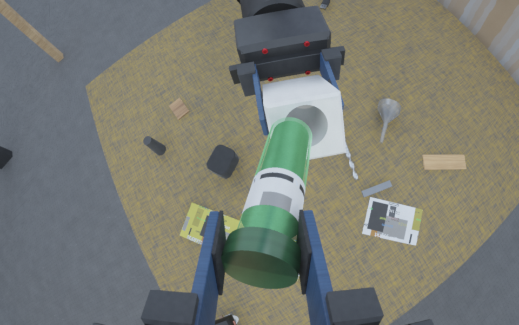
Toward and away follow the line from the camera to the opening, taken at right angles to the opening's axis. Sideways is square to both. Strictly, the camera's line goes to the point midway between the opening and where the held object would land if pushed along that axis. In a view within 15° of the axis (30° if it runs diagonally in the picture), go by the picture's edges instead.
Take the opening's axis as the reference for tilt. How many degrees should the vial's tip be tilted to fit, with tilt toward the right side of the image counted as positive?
-17°
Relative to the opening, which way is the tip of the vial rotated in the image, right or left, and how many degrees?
Right, 17 degrees
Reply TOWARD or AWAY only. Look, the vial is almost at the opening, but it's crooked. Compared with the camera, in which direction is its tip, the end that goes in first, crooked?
TOWARD
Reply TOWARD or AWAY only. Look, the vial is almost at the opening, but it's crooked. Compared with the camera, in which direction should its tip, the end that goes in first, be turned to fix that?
AWAY
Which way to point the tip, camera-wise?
Away from the camera.
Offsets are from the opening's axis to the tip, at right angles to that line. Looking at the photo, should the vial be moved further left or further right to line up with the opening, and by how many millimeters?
Further right, 10.4 mm
